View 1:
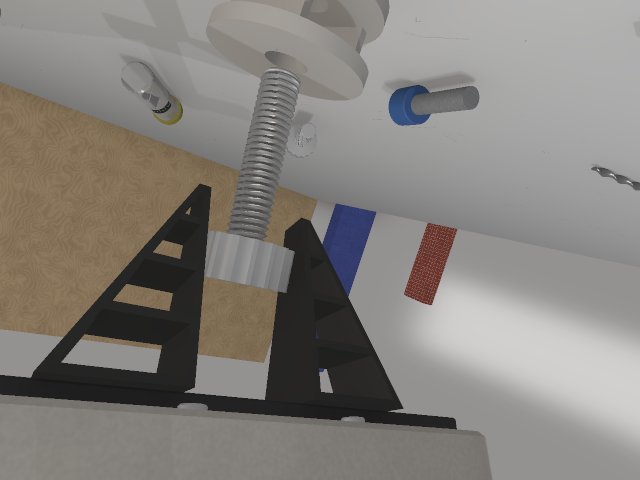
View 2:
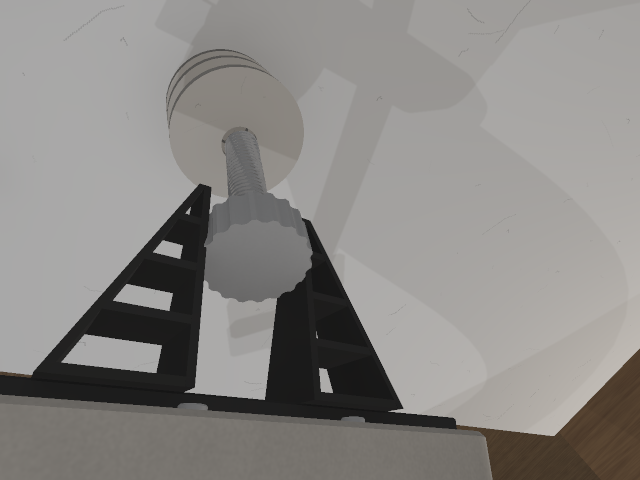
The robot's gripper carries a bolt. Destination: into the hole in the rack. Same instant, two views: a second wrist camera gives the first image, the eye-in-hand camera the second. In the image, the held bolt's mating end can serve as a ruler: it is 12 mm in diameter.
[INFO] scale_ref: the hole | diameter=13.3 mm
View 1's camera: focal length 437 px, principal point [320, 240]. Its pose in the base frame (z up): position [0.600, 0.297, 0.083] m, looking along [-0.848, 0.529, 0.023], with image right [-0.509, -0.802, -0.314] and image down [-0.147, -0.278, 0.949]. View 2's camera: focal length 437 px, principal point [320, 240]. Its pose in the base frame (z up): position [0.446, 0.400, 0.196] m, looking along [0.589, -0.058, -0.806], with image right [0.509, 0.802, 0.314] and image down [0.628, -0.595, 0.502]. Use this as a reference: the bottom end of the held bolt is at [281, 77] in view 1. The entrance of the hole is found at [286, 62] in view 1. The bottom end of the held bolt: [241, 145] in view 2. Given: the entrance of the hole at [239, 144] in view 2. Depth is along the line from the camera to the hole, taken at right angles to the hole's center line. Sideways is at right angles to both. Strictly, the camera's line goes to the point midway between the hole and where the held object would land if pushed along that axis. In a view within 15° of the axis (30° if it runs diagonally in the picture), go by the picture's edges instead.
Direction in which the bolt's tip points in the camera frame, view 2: [-0.20, -0.65, 0.74]
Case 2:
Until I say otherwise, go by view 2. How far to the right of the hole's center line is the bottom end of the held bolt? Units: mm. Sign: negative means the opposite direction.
0.5
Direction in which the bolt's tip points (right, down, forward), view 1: [0.20, -0.97, 0.14]
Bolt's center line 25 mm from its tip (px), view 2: [246, 183]
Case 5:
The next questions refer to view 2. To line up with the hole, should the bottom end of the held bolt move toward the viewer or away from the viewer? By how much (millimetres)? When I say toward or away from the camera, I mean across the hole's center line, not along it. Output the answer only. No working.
1.1 mm away
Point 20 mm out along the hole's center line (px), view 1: [265, 127]
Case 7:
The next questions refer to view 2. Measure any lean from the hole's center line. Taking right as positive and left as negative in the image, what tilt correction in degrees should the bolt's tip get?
-10°
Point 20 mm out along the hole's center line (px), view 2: [249, 164]
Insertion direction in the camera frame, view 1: [0.31, -0.95, -0.02]
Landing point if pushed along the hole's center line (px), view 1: [286, 64]
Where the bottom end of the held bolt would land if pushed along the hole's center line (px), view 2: [239, 141]
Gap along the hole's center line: 4.2 mm
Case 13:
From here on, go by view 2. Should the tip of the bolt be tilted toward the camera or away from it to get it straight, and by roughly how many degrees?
Away from the camera, 6°
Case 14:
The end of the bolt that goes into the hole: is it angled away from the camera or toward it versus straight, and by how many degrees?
Toward the camera, 6°
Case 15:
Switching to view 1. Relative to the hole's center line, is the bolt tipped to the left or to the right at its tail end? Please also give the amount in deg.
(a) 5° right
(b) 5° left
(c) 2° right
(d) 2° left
a
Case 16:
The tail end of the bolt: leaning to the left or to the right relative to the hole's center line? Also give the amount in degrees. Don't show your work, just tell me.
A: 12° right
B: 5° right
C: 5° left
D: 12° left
B
